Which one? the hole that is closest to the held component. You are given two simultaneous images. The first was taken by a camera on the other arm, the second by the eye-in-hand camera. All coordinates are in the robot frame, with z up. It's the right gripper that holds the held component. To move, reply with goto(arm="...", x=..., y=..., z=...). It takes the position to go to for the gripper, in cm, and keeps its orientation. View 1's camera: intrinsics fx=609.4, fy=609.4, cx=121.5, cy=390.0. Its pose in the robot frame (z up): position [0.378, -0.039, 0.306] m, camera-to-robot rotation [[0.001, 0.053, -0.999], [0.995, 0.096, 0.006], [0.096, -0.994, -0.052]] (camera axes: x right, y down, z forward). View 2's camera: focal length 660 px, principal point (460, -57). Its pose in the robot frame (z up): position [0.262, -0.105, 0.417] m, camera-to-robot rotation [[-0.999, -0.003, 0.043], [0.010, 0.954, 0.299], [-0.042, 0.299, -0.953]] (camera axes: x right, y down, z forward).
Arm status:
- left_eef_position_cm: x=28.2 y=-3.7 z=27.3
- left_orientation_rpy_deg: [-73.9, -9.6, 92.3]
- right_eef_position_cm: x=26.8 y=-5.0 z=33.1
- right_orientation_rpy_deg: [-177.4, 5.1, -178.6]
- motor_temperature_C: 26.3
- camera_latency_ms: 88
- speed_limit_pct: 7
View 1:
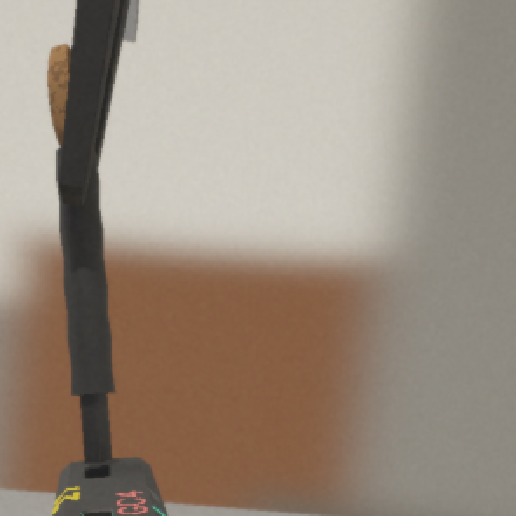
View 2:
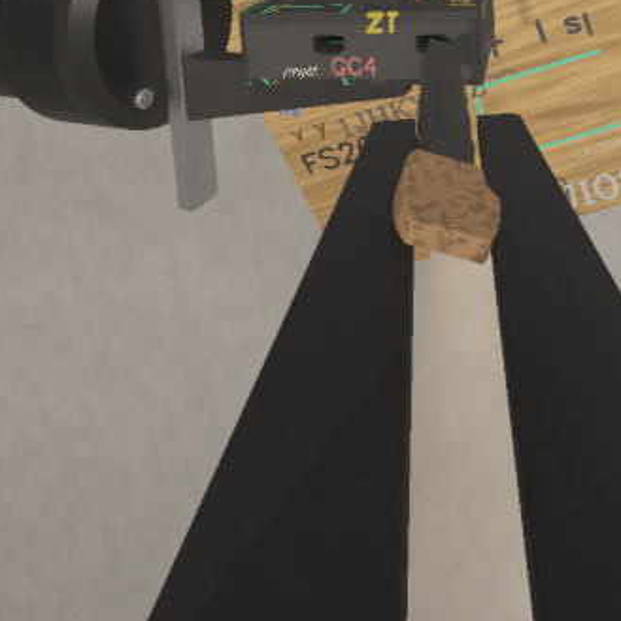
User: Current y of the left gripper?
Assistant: -3.7

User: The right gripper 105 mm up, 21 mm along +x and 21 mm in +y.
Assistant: goto(arm="right", x=28.9, y=-2.9, z=43.6)

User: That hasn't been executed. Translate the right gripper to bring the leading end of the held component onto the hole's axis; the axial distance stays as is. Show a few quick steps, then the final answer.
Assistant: Now at x=26.8 y=-5.0 z=33.1
Move by x=0.2 y=0.0 z=0.0
x: 26.8 + 0.2 = 27.0
y: -5.0 + 0.0 = -5.0
z: 33.1 + 0.0 = 33.1
Final answer: goto(arm="right", x=27.0, y=-5.0, z=33.1)
